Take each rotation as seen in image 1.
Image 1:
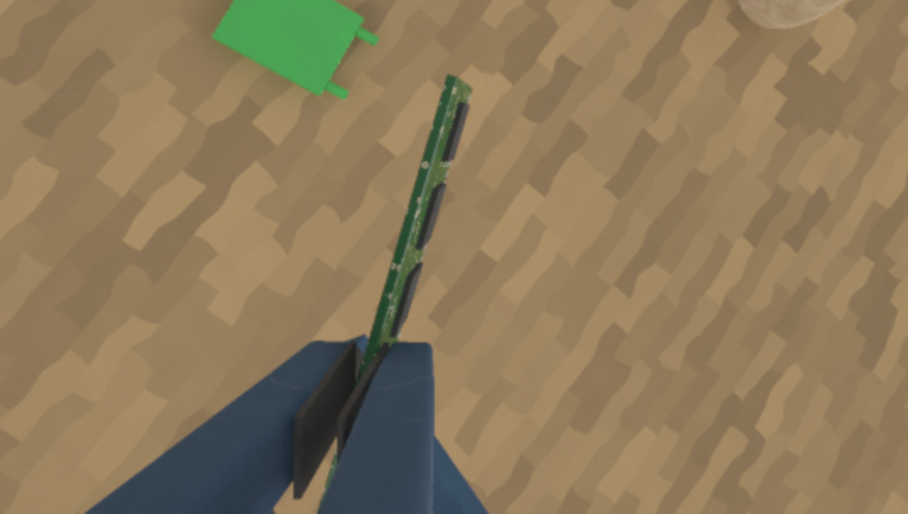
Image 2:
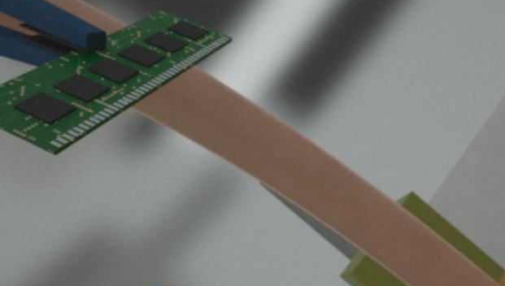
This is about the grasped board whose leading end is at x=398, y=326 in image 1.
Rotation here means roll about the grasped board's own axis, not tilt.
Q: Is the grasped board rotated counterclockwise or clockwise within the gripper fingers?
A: clockwise
